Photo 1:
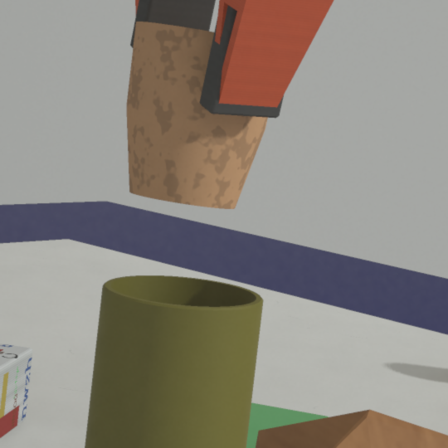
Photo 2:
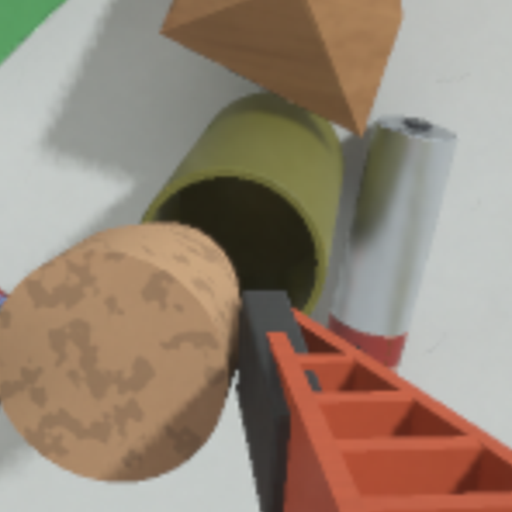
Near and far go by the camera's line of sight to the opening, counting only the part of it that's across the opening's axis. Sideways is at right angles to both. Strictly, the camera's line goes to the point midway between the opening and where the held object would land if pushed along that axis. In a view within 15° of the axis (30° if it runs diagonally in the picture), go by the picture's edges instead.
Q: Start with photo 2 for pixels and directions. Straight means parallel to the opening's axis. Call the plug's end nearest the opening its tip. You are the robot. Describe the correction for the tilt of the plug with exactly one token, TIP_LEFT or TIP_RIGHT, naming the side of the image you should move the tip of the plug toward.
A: TIP_LEFT
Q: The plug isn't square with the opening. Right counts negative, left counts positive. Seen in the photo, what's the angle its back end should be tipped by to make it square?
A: -3°
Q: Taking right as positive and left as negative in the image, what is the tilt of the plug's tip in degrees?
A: 3°
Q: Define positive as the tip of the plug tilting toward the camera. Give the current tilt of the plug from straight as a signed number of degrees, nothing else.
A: -3
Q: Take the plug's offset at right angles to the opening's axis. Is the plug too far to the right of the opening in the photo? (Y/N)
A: N
